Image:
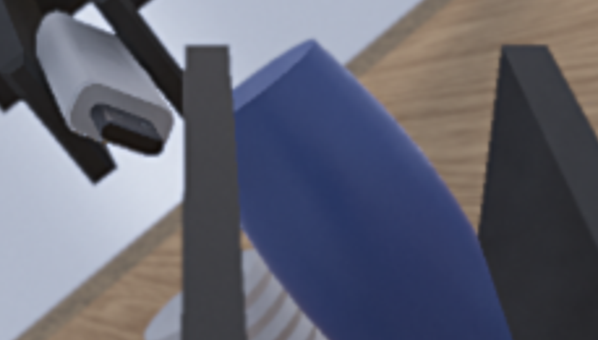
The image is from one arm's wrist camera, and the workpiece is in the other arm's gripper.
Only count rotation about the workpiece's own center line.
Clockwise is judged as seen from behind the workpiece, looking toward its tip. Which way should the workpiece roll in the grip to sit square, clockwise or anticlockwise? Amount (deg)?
Anticlockwise, 30°

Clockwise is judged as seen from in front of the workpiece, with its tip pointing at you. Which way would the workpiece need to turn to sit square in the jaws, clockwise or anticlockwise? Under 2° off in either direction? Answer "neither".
Clockwise
